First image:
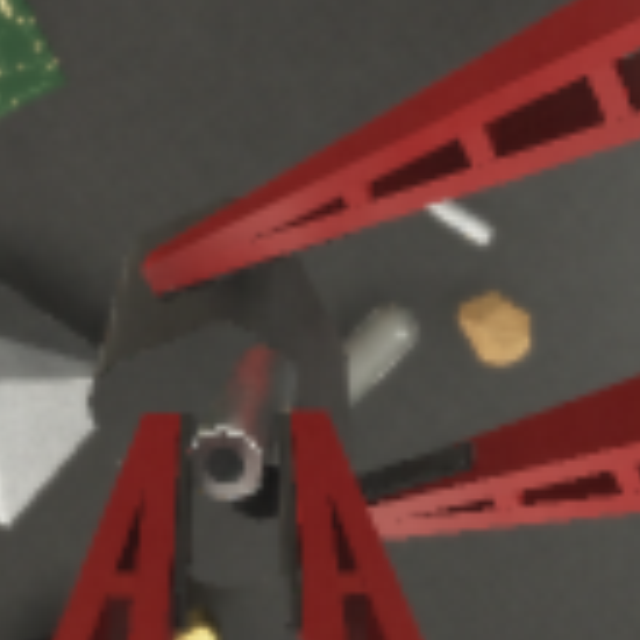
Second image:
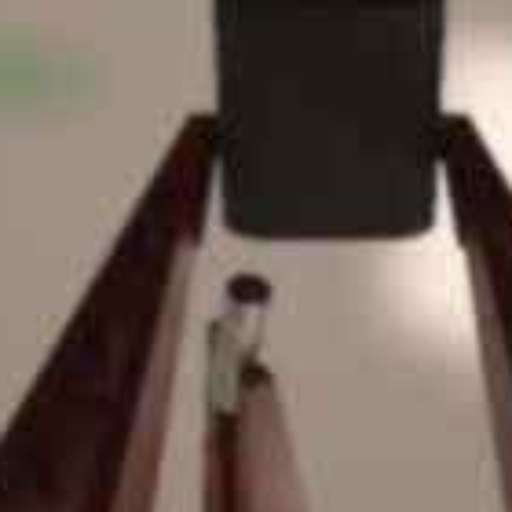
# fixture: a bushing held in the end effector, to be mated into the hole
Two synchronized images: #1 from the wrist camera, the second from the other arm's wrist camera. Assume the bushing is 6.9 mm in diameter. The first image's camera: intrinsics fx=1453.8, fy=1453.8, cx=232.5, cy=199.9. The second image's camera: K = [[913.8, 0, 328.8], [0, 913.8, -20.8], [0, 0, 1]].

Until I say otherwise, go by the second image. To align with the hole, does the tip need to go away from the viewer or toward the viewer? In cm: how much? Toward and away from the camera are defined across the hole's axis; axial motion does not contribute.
away, 0.83 cm

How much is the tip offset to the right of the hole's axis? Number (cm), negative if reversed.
-1.71

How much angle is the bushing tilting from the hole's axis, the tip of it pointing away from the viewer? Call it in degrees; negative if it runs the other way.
-4

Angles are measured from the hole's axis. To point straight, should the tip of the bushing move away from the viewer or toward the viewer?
away
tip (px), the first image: (263, 378)
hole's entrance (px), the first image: (260, 491)
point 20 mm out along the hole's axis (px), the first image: (253, 605)
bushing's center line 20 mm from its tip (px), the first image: (226, 462)
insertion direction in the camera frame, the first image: [0.05, -0.38, 0.92]
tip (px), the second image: (249, 288)
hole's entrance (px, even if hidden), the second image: (364, 206)
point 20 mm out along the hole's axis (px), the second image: (362, 316)
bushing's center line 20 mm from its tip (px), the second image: (230, 390)
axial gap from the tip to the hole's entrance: 0.81 cm
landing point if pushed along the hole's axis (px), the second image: (247, 241)
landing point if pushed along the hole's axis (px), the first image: (265, 341)

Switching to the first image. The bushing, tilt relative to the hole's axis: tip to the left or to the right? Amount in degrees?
right, 8 degrees

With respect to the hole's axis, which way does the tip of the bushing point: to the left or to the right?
right
